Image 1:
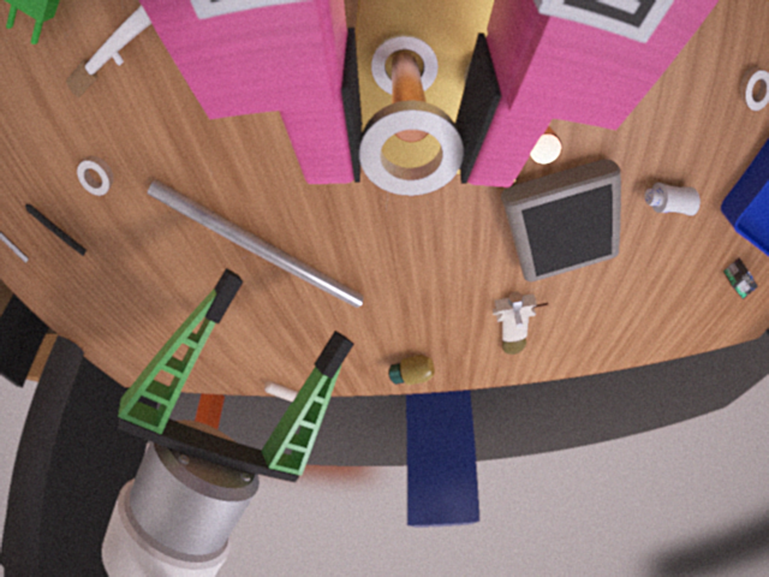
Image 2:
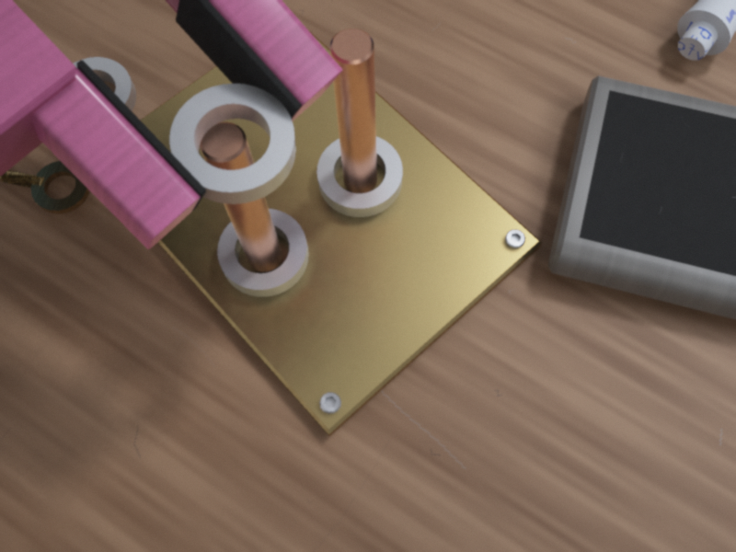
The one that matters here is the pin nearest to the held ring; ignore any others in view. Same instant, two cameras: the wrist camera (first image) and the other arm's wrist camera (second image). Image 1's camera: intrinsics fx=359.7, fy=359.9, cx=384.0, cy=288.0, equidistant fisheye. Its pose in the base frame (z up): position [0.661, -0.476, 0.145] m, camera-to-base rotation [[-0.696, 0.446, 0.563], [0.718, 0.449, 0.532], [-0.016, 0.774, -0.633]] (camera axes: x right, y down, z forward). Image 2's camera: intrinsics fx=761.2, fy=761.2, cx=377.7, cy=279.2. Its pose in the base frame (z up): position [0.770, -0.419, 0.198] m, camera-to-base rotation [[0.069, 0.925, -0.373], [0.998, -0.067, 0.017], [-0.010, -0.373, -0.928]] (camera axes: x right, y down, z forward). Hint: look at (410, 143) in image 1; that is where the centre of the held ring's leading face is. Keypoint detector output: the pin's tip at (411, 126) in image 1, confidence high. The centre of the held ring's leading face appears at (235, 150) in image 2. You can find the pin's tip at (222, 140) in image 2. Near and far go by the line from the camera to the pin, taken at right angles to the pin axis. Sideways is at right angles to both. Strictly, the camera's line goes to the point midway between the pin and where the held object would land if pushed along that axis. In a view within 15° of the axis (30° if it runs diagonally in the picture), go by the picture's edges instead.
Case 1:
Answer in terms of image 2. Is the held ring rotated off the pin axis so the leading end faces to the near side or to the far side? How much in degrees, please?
far side, 3°
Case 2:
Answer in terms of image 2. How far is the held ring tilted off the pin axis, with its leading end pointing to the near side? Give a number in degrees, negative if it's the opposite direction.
-3
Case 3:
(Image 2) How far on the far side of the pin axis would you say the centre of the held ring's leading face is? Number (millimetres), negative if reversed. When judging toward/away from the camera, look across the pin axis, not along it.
-4.0
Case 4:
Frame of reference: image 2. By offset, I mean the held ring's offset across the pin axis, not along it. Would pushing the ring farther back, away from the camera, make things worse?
No
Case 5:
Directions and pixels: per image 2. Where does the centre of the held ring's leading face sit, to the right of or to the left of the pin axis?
right
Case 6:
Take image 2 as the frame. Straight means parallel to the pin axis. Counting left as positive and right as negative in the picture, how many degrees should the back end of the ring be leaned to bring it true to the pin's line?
3°
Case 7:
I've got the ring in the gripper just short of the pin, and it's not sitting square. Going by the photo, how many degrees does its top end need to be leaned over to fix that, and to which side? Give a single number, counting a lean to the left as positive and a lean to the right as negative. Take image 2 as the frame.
3°
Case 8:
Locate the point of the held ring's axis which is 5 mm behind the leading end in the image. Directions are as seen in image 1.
(411, 154)
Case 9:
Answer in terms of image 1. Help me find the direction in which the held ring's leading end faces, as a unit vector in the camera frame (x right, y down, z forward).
[0.00, -0.82, 0.57]
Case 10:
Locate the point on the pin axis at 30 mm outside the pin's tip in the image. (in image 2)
(186, 43)
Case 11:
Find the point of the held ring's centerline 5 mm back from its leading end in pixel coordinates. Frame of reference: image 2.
(232, 137)
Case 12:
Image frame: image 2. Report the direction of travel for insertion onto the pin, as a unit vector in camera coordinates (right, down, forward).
[0.01, 0.37, 0.93]
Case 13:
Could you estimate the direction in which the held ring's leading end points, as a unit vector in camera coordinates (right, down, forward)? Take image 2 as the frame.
[-0.06, 0.34, 0.94]
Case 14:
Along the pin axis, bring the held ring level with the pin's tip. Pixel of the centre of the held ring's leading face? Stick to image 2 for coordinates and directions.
(236, 153)
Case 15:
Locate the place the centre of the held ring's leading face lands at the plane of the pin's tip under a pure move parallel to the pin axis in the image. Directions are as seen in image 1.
(410, 141)
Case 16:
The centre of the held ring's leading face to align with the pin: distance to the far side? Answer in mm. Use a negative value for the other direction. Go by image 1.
-4.3
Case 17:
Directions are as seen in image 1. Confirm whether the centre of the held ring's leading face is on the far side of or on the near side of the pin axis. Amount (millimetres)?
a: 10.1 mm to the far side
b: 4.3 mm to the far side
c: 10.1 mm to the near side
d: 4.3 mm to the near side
b
